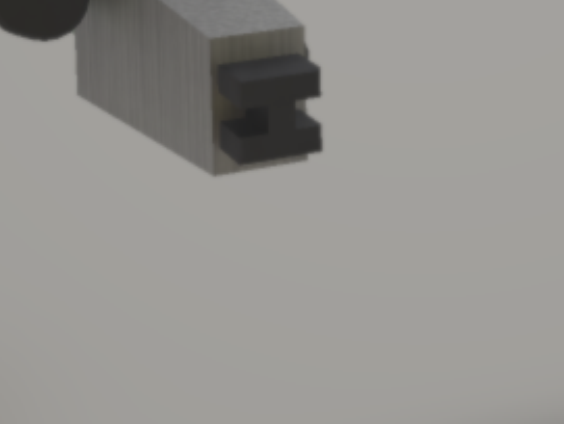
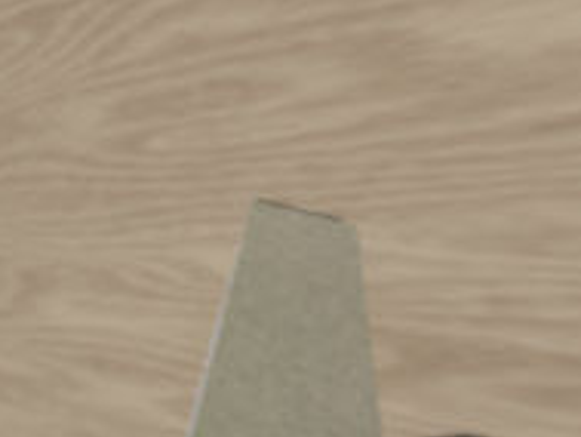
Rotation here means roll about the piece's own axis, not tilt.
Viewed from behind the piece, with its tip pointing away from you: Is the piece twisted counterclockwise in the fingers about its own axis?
no
